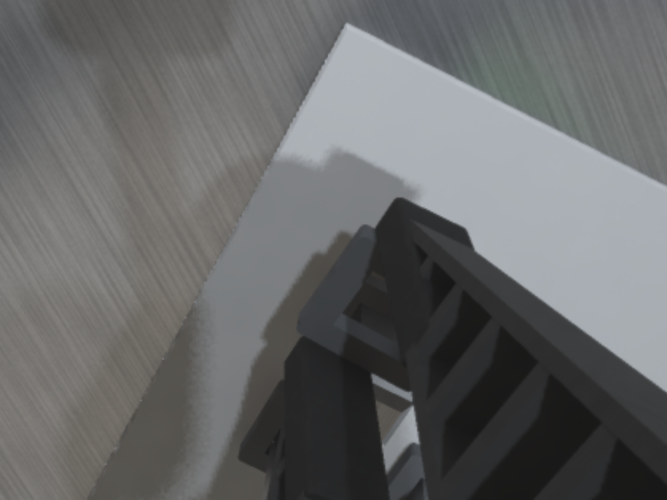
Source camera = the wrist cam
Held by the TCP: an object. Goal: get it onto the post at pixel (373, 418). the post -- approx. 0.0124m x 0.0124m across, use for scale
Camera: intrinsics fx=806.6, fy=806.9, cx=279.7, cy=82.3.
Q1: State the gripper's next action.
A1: Swing the object's back end 4 deg to the right and 3 deg nearer to the camera, pivoting on its leading end. Twist it 2 deg anticlockwise, as seen from its back end. Move the object 3.3 mm to the left and 31.0 mm further from the camera. Then guide it straight on.
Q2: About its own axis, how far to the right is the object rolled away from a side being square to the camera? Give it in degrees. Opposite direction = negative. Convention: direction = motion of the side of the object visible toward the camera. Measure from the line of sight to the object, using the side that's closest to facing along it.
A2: 28
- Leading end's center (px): x=387, y=302
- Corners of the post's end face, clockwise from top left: x=364, y=394, x=401, y=412, x=381, y=441, x=345, y=424
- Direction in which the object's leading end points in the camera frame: [0.17, -0.37, 0.91]
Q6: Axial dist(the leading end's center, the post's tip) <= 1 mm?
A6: No
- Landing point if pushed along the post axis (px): x=387, y=285
